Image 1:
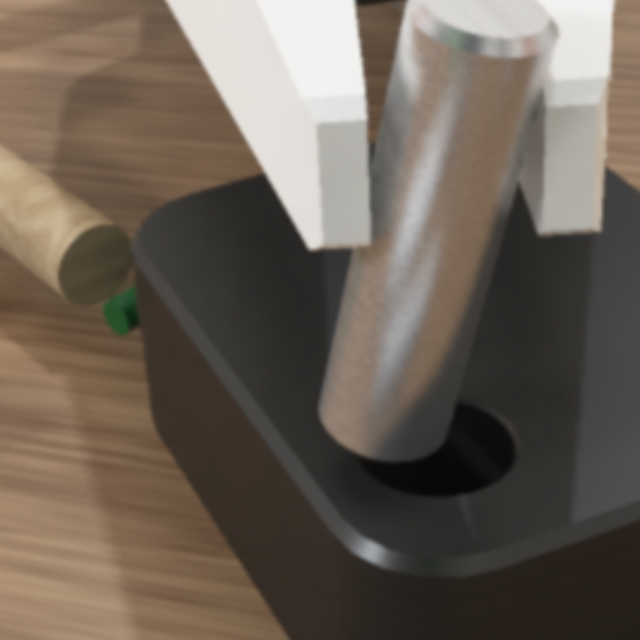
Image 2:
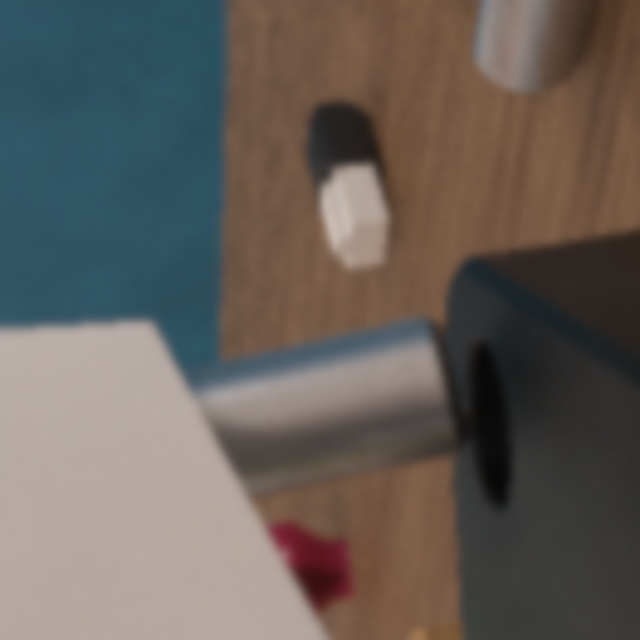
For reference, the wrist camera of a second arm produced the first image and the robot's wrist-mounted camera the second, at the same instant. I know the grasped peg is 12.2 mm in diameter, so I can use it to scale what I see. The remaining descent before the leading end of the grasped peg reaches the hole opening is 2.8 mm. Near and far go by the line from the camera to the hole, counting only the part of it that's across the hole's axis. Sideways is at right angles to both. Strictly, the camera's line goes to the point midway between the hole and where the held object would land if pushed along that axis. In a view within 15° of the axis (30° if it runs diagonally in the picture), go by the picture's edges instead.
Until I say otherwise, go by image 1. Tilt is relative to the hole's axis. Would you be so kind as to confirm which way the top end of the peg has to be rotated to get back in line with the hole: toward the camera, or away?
Away

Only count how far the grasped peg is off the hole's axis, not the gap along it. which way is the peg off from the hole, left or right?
left

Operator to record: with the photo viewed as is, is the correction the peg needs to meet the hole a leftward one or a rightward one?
Rightward
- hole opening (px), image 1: [436, 443]
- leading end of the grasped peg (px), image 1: [380, 425]
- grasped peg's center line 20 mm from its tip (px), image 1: [423, 256]
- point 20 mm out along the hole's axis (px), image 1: [434, 268]
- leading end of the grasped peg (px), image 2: [455, 379]
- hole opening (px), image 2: [487, 424]
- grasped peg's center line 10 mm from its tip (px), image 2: [331, 410]
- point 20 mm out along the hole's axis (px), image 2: [239, 456]
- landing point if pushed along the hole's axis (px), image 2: [489, 374]
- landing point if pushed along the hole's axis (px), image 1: [381, 448]
